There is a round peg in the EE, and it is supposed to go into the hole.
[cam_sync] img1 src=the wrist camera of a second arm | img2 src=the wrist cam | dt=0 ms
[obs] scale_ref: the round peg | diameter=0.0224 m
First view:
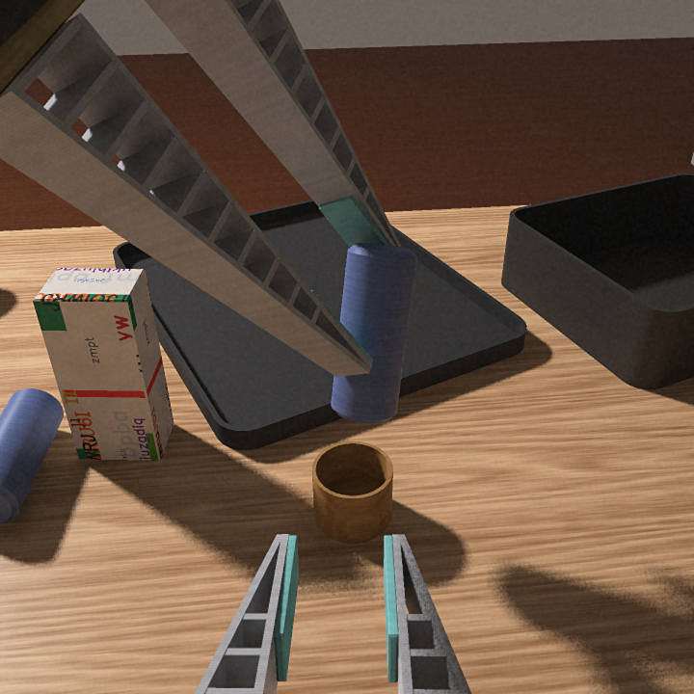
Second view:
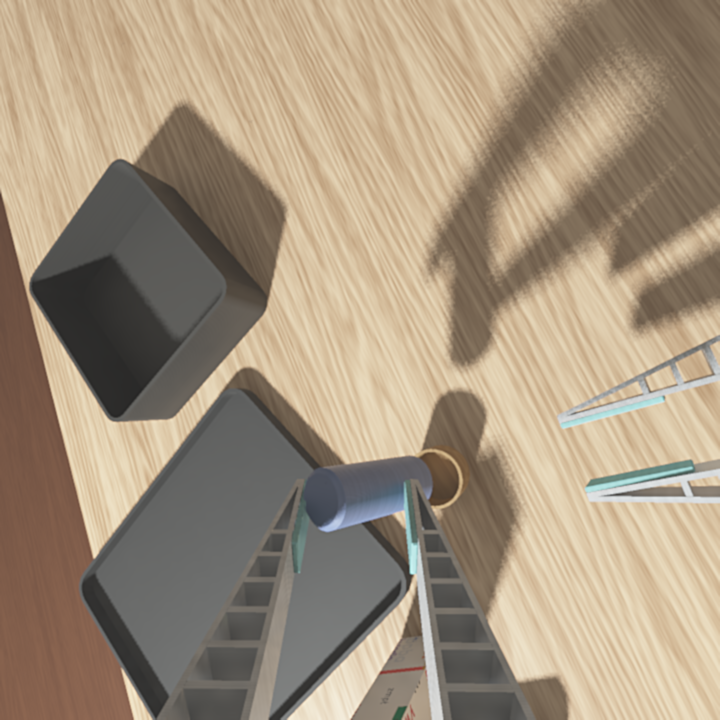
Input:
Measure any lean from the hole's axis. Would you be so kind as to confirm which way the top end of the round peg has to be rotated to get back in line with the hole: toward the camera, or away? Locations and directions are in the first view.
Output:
Toward
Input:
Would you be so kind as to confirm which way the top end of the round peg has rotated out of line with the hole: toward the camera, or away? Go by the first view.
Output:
Away
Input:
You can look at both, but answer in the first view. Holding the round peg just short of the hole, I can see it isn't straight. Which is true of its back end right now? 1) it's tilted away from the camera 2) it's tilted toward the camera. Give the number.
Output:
1
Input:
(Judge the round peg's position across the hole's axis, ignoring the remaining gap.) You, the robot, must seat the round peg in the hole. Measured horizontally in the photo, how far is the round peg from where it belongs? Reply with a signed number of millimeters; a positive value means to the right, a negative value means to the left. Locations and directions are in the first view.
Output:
+3.6 mm
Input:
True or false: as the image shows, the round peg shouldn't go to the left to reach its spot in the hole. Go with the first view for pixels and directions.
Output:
False
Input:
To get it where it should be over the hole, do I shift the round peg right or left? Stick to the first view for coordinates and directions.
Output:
left
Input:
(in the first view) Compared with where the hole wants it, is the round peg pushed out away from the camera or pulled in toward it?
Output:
Pushed out
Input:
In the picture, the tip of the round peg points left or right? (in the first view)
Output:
left
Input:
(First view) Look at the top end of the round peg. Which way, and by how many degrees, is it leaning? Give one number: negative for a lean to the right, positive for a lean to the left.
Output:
-6°
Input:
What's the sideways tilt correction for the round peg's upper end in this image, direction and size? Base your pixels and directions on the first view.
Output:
Left, 6°
